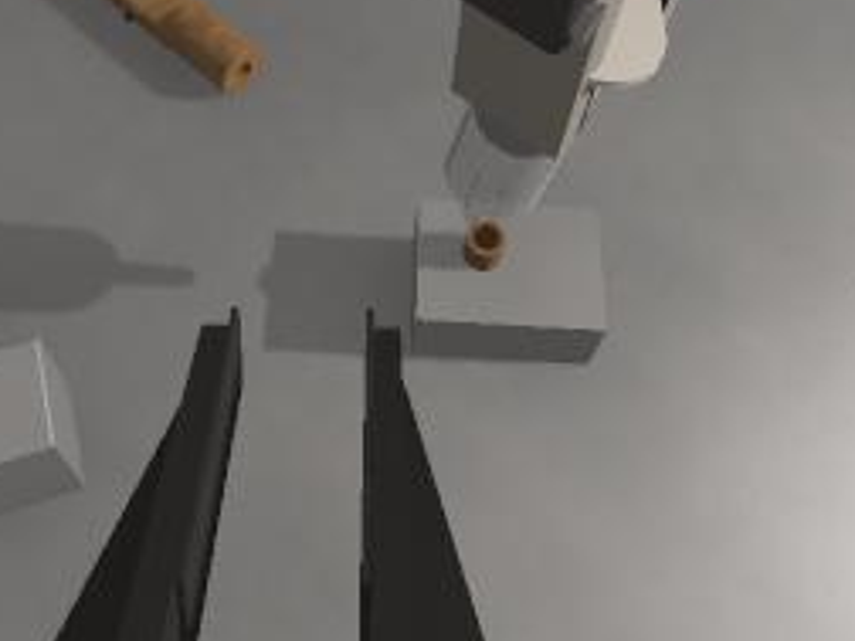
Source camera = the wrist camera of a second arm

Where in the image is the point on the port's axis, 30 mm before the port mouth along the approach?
[505, 167]

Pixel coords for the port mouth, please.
[486, 237]

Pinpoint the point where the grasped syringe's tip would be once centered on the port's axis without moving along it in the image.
[492, 215]

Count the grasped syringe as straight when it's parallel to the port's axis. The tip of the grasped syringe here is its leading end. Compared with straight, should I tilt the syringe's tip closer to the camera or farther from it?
Farther from the camera.

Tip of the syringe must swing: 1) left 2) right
2

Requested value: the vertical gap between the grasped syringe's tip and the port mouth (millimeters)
10

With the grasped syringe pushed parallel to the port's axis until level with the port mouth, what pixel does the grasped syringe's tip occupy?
[468, 236]

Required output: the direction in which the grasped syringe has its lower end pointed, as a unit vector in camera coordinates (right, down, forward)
[-0.14, 0.59, 0.79]
